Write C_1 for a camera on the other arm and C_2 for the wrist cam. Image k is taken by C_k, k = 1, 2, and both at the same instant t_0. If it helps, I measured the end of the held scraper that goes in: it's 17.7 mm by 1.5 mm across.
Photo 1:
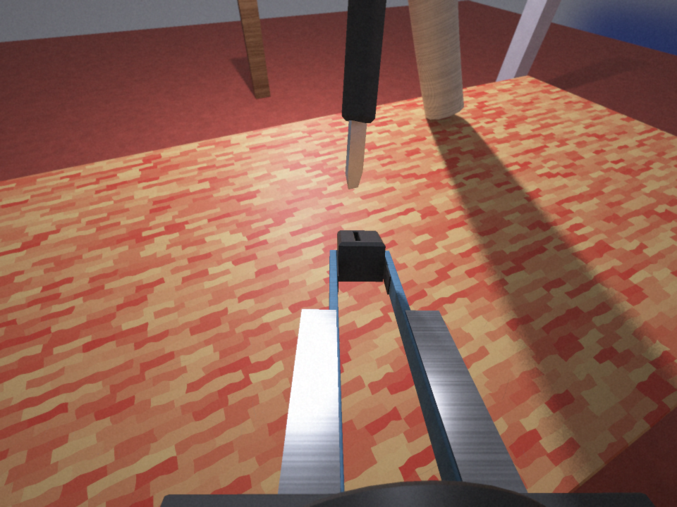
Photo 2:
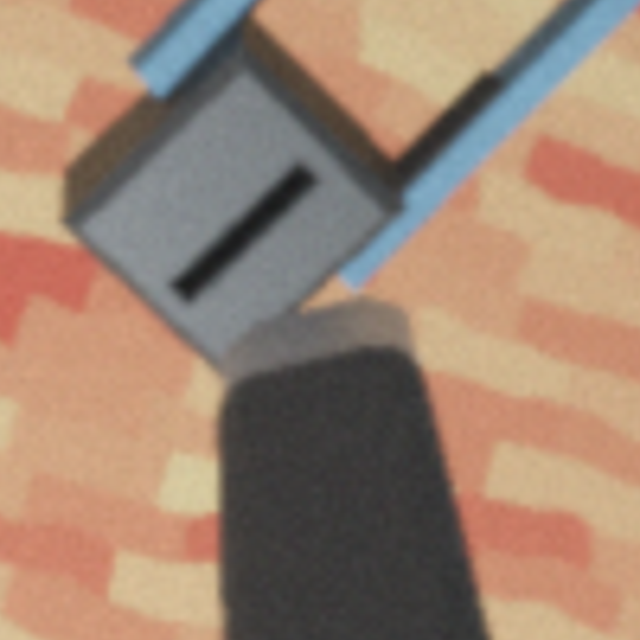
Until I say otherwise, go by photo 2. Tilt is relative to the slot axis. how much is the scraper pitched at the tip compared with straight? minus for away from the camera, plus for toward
-2°

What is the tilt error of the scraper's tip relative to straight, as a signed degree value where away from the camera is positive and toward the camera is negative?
+2°

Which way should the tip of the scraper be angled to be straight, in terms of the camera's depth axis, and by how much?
Toward the camera, 2°

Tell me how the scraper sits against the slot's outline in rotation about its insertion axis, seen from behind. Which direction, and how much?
Clockwise, 30 degrees

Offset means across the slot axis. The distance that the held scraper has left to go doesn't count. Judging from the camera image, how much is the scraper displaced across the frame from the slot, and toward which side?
6 mm toward the right

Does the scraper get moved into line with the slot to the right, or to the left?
left
